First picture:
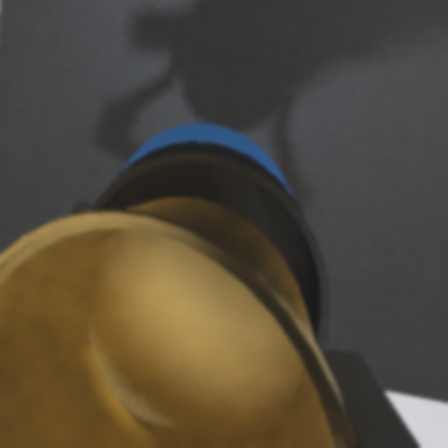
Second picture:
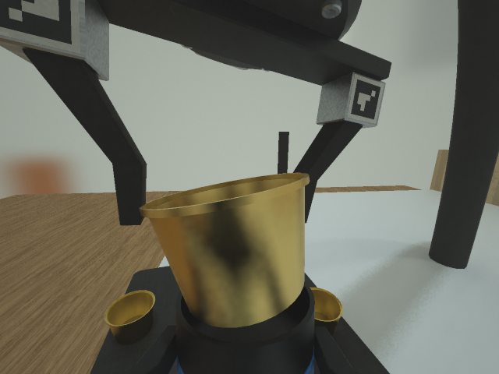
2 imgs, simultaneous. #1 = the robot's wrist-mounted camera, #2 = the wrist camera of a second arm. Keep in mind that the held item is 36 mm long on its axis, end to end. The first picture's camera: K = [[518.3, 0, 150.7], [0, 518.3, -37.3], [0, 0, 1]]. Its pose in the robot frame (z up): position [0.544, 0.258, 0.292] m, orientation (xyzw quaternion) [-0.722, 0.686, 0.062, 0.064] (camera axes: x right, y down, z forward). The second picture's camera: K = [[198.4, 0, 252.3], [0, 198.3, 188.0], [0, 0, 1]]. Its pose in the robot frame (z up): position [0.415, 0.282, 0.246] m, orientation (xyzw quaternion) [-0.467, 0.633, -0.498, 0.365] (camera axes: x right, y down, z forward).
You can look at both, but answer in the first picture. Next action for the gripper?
Swing the held item's back end 11° to the right, pivoting on its leading end. Move the held item 3.0 mm nearer to the camera. Then guide it straight in.

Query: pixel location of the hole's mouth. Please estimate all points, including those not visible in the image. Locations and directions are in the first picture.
(196, 288)

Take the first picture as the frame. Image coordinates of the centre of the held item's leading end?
(189, 319)

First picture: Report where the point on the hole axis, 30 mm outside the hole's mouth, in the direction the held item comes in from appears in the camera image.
(188, 379)

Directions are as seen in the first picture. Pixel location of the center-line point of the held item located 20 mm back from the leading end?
(159, 381)

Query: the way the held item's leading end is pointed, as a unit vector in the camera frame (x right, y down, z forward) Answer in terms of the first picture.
[0.30, 0.17, 0.94]

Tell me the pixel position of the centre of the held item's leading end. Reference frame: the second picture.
(246, 279)

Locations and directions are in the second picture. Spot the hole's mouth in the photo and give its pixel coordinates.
(246, 290)

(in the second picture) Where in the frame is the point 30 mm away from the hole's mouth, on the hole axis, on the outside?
(245, 216)

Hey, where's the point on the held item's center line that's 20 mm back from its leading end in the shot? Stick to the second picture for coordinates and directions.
(236, 229)

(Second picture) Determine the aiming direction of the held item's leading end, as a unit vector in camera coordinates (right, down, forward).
[0.18, 0.98, 0.13]

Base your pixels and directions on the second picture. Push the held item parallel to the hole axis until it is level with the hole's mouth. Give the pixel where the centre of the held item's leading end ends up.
(246, 295)

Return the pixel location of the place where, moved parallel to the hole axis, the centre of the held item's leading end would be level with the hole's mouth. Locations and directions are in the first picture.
(191, 304)

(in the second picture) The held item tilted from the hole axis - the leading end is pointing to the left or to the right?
right
